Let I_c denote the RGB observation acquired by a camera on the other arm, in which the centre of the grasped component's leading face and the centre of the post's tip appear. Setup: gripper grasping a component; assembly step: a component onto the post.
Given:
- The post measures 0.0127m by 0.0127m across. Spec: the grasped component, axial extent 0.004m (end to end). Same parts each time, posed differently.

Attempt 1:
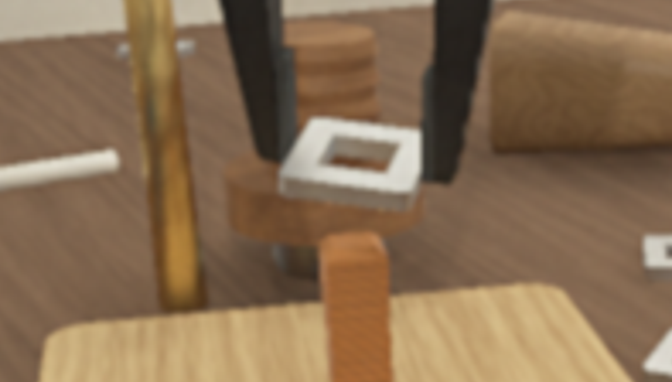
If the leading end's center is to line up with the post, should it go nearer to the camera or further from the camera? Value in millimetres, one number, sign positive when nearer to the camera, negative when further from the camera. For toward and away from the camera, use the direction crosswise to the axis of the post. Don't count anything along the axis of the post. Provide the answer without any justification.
-15.0
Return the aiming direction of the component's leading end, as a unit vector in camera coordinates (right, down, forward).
[-0.10, 0.80, 0.59]

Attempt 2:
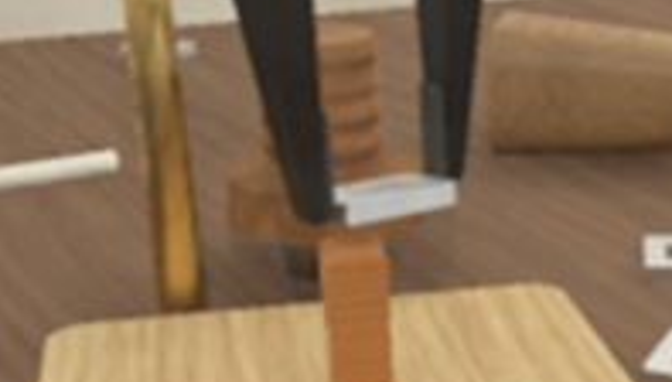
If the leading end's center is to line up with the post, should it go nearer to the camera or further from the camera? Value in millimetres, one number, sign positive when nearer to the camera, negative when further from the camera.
3.1
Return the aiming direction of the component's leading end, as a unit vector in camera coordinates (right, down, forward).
[0.11, 0.95, 0.29]

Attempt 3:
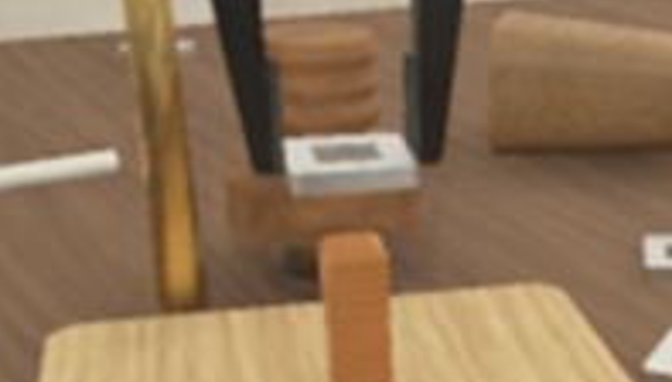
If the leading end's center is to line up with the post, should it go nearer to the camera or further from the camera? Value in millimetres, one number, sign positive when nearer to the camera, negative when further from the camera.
0.0
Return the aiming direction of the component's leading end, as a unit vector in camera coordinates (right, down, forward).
[-0.03, 0.90, 0.43]

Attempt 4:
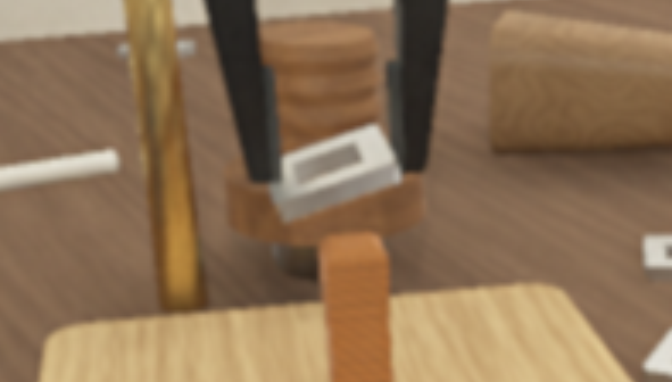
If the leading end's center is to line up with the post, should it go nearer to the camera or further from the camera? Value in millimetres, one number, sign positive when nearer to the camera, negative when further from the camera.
-4.6
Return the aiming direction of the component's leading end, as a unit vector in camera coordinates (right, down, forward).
[0.24, 0.82, 0.52]

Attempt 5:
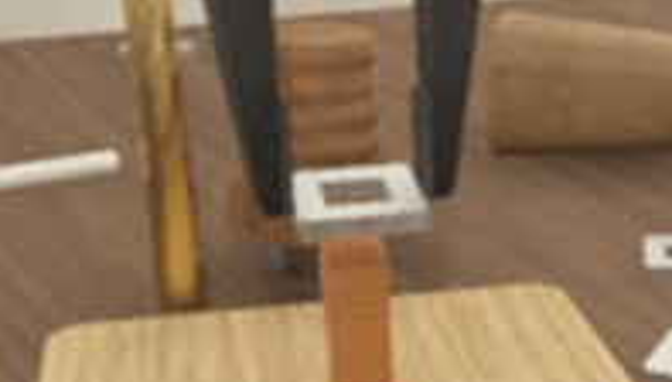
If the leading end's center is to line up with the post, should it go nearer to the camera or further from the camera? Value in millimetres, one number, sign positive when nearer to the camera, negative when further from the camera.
-9.5
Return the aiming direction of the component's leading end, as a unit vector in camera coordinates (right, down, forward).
[-0.03, 0.87, 0.50]

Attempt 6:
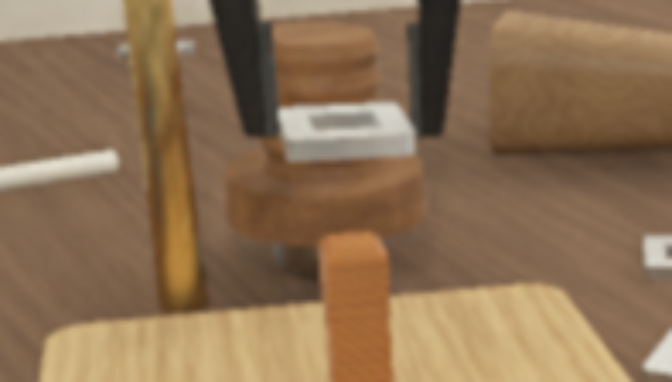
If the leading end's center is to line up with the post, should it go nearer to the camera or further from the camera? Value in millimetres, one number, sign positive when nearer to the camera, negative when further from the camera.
0.0
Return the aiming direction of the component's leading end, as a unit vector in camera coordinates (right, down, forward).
[-0.03, 0.91, 0.42]
